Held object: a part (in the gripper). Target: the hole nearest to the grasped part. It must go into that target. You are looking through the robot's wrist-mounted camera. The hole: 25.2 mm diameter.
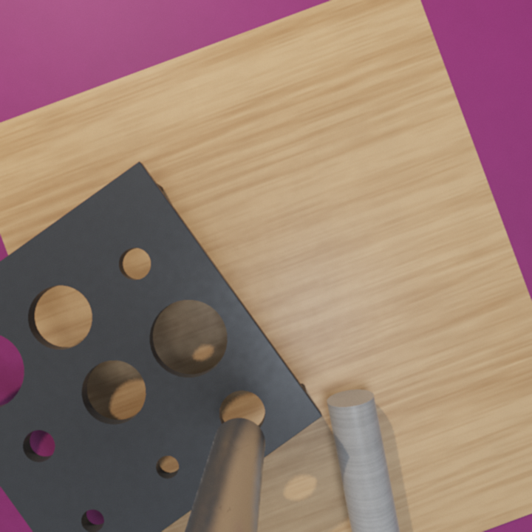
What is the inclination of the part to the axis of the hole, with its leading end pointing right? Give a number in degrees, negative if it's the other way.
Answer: 1
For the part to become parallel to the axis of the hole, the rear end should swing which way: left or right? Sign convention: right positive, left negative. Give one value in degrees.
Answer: 1
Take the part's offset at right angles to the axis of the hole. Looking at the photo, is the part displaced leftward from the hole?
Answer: No
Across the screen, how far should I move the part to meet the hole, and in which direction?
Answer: 1 mm to the left
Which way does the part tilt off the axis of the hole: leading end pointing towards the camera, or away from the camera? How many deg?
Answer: towards, 6°
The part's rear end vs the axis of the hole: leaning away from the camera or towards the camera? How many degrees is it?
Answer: away, 6°
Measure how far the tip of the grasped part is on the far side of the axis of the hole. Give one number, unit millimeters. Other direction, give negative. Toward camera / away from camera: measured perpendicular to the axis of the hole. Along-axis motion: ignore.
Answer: 1
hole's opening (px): x=242, y=413
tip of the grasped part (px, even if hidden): x=240, y=440
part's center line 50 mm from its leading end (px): x=225, y=514
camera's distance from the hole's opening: 25.2 cm
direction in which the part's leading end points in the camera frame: [0.04, -0.11, 0.99]
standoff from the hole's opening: 33 mm
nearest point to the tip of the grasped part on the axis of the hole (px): x=237, y=438
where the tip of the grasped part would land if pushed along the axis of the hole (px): x=244, y=415
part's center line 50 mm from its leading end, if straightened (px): x=230, y=499
